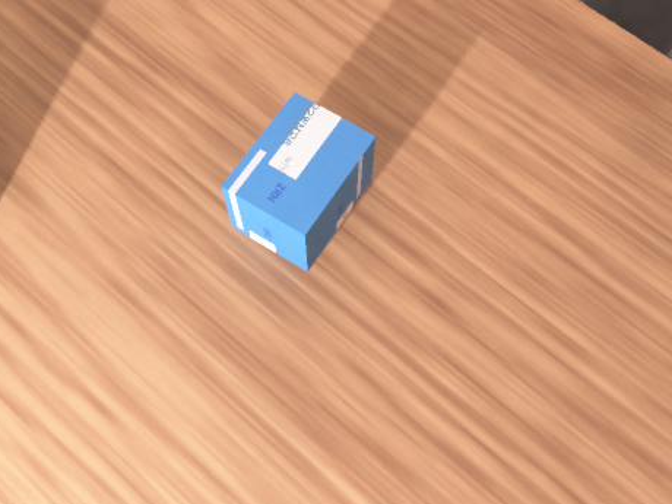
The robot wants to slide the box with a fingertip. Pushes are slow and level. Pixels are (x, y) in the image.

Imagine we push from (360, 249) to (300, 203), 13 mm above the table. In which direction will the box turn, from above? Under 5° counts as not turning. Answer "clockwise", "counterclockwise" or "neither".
clockwise
